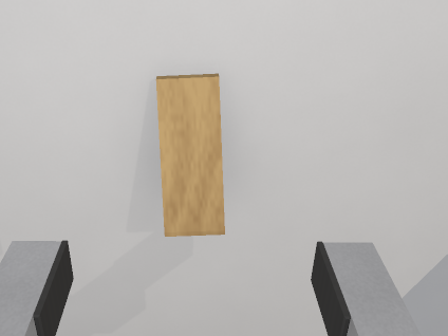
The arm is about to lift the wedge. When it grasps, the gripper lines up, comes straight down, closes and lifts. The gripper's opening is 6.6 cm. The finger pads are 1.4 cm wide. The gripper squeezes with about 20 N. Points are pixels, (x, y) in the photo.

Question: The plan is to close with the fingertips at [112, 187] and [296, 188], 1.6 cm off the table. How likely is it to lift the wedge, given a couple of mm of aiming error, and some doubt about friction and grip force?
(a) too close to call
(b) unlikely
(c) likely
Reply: a
